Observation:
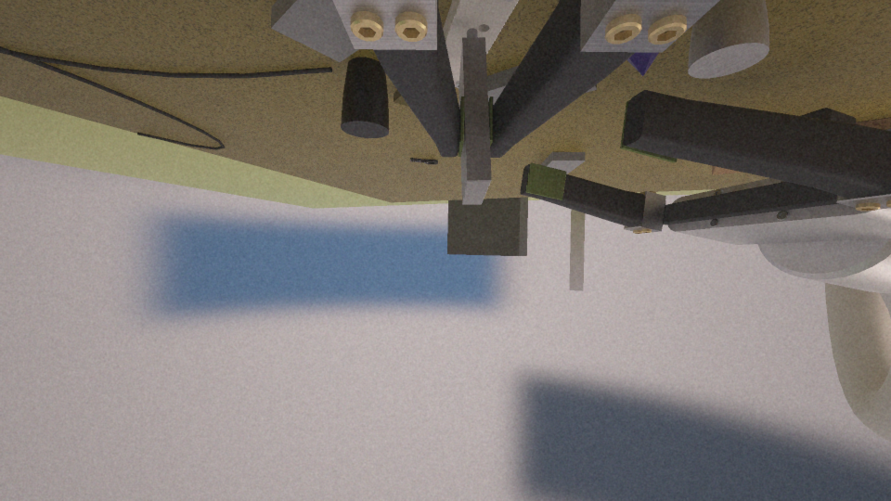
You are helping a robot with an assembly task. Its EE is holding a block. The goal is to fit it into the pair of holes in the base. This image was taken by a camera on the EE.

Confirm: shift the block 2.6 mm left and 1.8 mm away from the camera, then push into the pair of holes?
No. That move goes the wrong way. Swing the block's rear end 3° left and 7° away from the camera, pivoting on its leading end. Twist it 13° clockwise, as seen from its rear end. Shift the block 2.6 mm right and 1.8 mm away from the camera. Then slide it straight in.
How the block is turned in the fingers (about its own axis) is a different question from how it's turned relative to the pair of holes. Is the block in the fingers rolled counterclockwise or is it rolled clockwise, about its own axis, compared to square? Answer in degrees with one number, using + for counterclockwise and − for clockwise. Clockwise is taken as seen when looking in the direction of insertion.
0
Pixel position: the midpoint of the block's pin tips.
(470, 50)
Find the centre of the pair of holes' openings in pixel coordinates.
(475, 43)
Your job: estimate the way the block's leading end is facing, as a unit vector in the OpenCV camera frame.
[-0.02, -0.99, 0.13]
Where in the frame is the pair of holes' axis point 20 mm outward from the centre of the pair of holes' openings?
(474, 84)
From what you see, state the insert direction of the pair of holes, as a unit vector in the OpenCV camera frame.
[0.02, -1.00, 0.00]
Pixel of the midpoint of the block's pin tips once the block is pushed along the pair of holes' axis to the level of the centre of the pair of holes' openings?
(470, 41)
